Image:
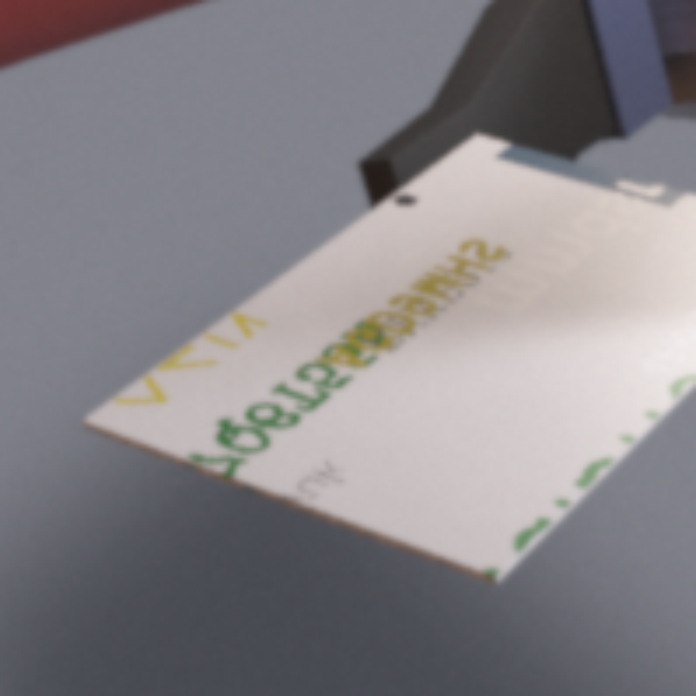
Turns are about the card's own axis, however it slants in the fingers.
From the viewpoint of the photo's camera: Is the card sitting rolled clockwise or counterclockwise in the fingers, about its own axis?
Clockwise

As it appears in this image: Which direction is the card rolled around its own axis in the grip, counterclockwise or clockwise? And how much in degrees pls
Clockwise, 19.2°

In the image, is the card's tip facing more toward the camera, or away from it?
Toward

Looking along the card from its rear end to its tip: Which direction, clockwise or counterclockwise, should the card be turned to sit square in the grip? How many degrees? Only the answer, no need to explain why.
Clockwise, 19.2°
